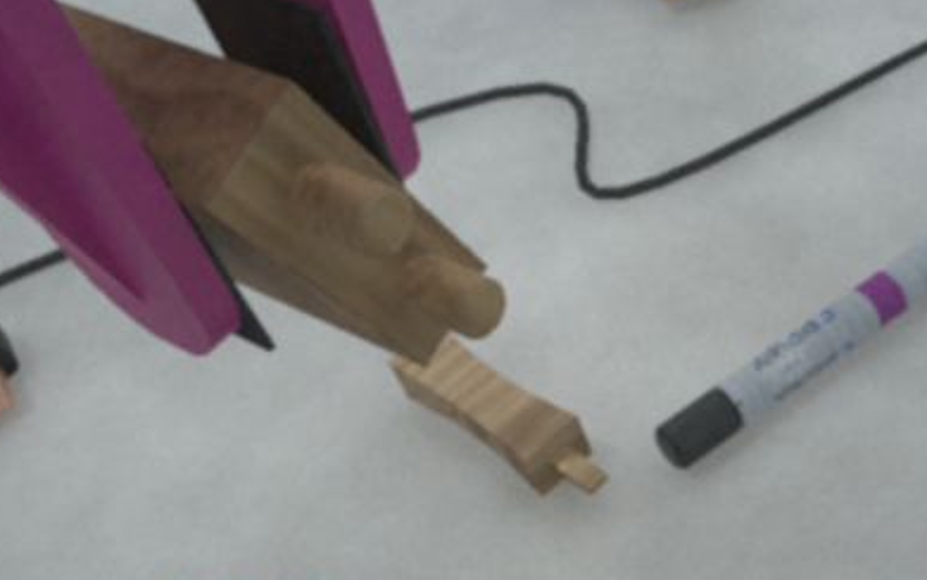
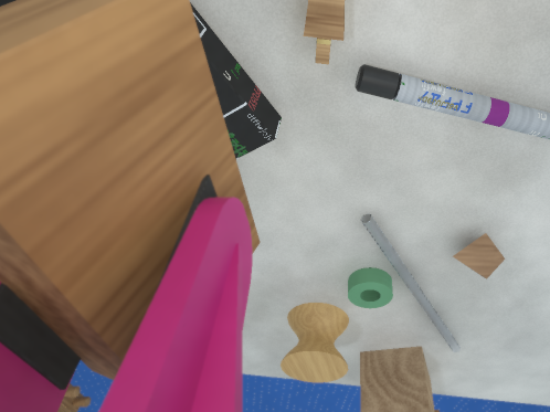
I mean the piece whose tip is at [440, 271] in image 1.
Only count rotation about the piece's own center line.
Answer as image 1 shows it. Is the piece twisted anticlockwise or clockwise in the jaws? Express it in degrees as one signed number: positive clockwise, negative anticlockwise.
-19
